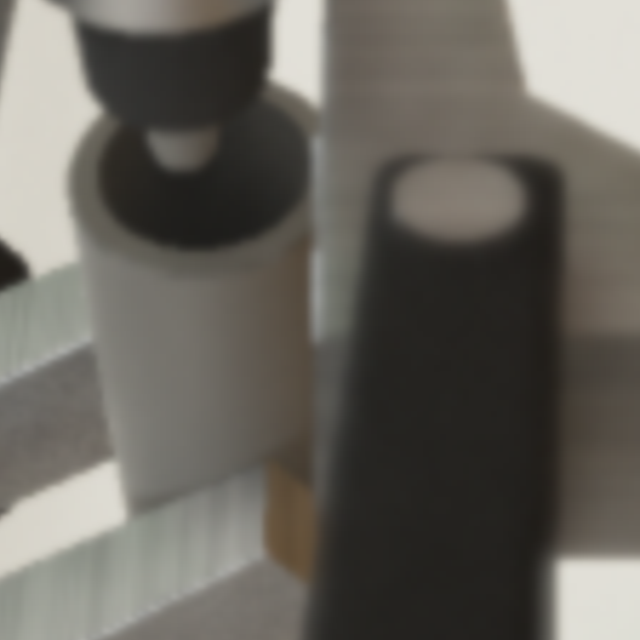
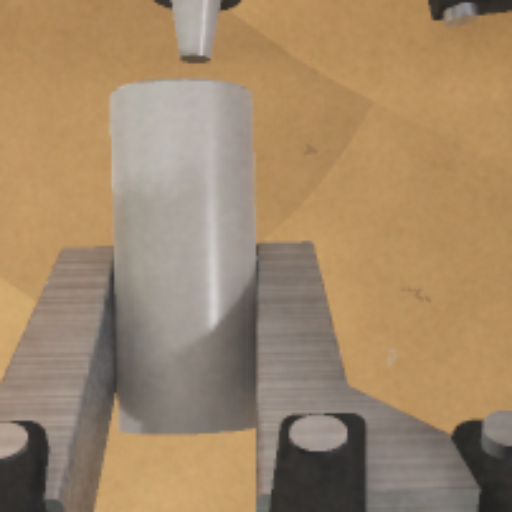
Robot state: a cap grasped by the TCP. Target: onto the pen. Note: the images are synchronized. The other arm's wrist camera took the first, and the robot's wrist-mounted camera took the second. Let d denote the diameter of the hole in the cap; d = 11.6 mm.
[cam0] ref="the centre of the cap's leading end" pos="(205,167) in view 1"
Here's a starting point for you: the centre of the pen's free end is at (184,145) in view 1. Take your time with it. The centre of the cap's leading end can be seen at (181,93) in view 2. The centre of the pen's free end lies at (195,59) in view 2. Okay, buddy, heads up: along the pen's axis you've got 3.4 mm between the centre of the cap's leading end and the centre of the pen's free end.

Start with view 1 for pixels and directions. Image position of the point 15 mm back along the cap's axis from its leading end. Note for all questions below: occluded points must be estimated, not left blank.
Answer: (226,342)
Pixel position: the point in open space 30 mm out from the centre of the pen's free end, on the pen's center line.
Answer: (210,466)
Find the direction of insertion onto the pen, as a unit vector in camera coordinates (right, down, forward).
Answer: [0.00, -0.70, -0.72]
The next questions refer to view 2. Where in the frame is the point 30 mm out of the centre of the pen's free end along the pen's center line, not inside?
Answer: (189,346)
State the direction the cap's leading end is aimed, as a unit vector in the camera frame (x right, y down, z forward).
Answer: [-0.02, -1.00, 0.00]
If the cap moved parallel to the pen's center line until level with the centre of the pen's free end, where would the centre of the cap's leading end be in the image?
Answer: (182,61)
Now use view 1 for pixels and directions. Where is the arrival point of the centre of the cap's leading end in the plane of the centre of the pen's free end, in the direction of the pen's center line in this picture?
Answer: (201,125)
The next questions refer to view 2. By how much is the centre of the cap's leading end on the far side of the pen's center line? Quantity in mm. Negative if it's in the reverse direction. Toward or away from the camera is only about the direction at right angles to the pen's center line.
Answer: 0.9
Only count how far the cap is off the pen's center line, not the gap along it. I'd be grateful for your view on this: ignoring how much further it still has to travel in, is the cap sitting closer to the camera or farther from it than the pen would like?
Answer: farther
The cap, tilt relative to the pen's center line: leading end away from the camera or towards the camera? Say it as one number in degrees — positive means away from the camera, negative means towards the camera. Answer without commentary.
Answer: -2
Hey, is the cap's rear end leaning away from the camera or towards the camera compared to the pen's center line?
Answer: Away
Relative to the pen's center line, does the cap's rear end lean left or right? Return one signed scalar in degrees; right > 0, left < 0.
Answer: 3
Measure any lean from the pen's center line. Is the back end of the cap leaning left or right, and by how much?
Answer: Right, 3°
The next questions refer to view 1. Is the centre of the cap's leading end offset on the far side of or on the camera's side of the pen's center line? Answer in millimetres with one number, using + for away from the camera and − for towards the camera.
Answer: 1.3
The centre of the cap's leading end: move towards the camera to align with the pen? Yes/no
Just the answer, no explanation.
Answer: Yes
